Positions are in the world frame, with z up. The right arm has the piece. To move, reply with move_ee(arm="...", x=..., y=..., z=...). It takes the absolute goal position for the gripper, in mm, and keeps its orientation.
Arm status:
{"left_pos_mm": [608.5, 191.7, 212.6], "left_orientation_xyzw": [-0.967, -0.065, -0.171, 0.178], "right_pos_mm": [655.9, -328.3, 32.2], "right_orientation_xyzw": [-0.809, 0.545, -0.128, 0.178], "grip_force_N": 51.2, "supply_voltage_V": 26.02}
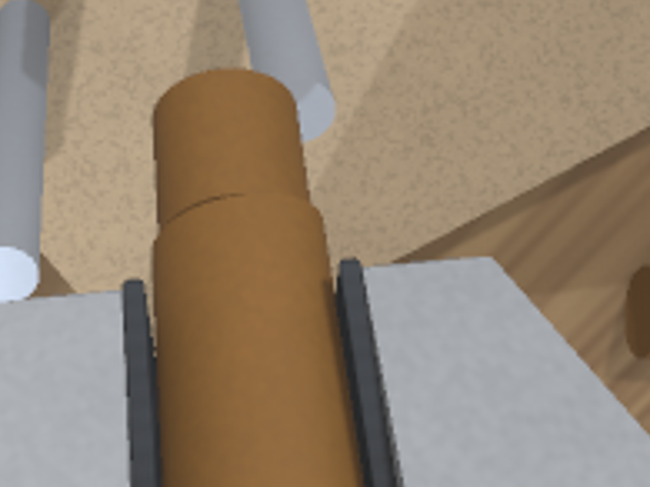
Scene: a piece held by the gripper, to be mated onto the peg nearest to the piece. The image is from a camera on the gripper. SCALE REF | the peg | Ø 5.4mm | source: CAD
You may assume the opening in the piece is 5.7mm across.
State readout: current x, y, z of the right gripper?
[655.9, -328.3, 32.2]
